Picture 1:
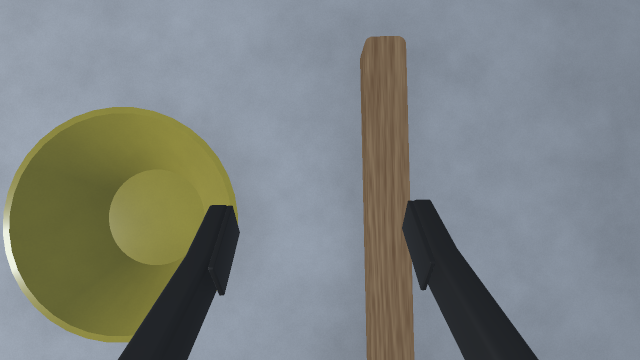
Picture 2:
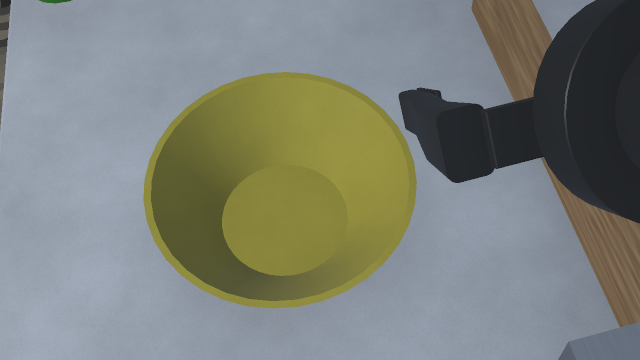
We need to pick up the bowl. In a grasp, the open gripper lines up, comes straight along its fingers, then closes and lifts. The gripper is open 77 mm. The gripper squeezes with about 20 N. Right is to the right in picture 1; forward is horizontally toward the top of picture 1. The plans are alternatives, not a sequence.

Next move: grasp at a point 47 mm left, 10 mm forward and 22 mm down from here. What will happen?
It slips out as the fingers close.

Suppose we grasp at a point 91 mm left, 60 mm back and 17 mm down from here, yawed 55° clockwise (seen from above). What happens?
The fingers miss it, and close on air.

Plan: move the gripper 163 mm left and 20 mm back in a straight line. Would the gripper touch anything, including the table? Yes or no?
No
